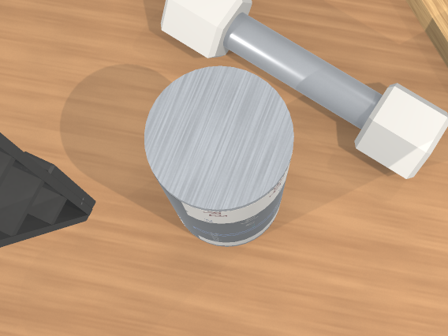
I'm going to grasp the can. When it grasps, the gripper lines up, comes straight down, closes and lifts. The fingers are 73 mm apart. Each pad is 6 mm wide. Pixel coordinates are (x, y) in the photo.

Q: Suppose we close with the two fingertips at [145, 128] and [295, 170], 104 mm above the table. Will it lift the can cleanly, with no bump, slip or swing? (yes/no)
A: yes
